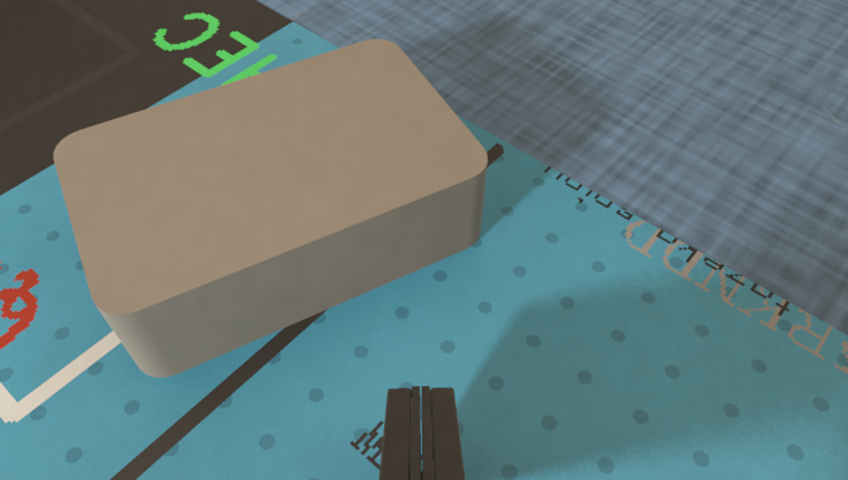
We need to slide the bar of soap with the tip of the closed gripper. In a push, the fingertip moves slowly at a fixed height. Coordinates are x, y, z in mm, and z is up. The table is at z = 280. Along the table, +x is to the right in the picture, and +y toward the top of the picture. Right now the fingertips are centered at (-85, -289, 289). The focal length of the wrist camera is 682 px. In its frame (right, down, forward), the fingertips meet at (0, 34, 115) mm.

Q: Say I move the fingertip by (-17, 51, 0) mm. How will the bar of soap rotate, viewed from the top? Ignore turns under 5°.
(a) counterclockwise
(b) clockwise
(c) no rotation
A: a

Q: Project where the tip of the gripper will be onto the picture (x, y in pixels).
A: (341, 211)

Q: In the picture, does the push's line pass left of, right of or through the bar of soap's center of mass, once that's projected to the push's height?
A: Right of it
